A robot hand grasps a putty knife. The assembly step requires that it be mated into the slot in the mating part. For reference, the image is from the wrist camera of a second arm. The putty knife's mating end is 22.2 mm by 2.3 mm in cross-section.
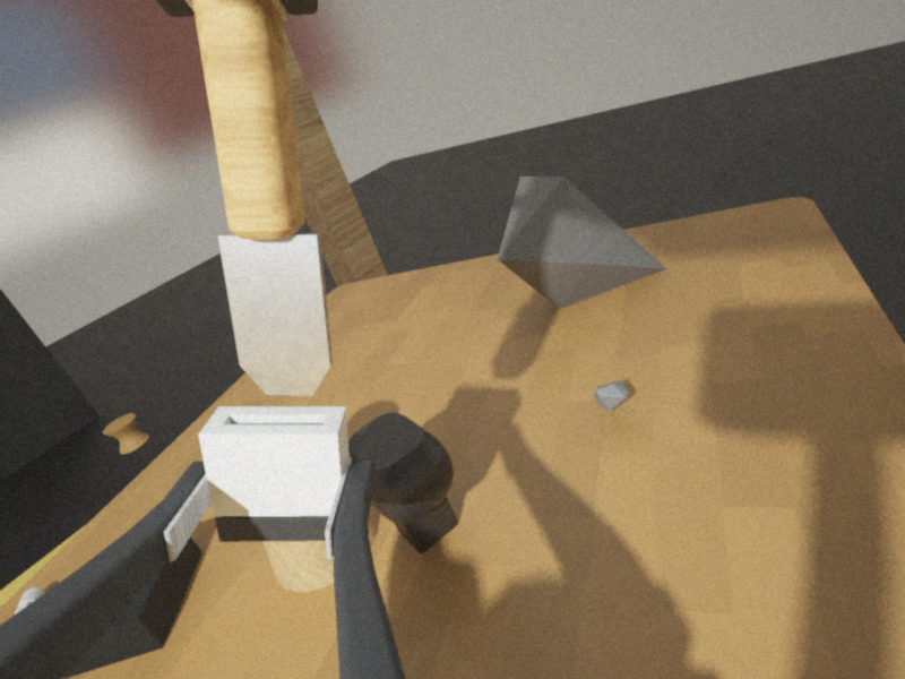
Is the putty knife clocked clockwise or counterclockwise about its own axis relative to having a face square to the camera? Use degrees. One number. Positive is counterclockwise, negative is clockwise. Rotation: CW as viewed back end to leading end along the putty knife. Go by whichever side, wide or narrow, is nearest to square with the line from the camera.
-24

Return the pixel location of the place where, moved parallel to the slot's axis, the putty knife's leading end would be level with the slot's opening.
(293, 418)

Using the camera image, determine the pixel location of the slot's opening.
(275, 419)

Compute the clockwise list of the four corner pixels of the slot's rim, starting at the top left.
(229, 414), (326, 414), (323, 424), (222, 425)

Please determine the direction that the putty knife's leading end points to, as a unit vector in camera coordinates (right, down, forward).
[0.02, 0.94, 0.35]

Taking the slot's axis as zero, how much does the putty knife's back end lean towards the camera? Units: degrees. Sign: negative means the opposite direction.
-2

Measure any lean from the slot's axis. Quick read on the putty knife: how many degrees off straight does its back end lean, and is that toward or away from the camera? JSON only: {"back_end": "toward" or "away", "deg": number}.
{"back_end": "away", "deg": 2}

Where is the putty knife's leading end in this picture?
(290, 394)

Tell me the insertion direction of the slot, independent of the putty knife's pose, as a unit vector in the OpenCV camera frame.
[-0.01, 0.92, 0.38]

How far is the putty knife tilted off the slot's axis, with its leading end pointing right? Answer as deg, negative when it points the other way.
1

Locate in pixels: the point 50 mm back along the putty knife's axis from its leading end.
(262, 183)

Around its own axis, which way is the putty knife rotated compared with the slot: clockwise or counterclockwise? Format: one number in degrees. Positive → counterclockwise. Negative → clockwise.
-6

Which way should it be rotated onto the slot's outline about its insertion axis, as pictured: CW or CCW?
CCW
